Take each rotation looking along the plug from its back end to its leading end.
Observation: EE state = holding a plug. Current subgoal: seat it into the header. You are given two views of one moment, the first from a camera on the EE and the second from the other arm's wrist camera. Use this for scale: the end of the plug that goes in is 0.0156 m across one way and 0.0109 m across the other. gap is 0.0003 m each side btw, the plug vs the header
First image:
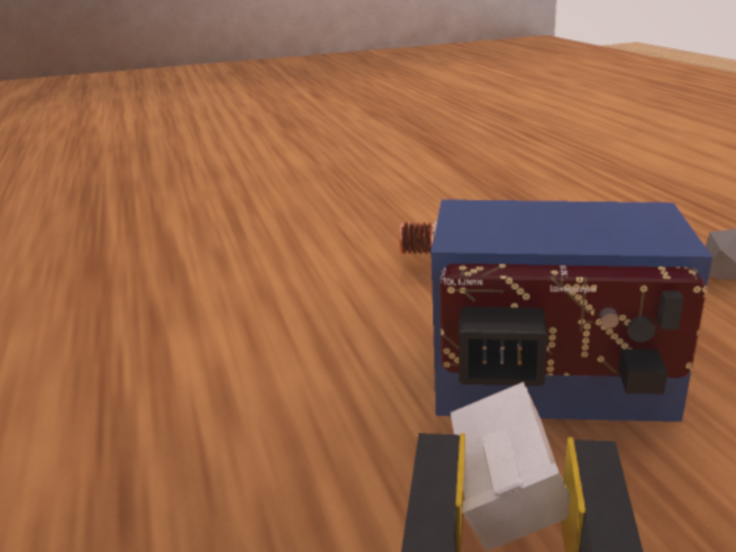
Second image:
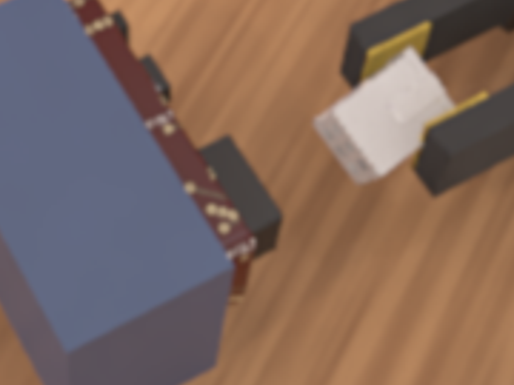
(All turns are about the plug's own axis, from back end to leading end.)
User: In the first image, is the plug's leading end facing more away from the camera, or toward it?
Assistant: away
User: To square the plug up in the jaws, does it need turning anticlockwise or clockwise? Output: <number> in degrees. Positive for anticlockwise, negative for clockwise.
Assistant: -22.7
